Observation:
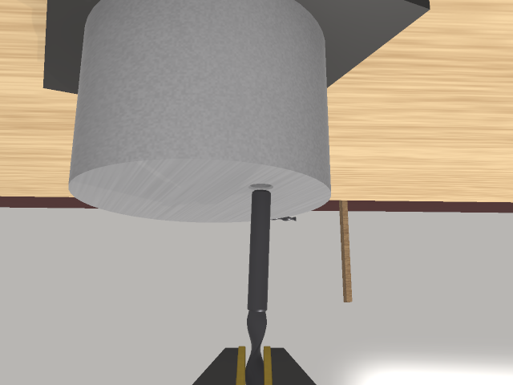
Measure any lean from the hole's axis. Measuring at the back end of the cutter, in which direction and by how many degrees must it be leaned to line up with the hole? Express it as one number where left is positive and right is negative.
-2.2°

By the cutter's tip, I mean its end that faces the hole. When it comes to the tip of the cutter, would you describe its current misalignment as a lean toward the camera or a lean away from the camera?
Toward

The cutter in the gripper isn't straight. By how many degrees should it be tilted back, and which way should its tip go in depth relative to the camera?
4.7°, tip away from the camera

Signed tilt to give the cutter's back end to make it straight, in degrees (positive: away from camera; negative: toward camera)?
-4.7°
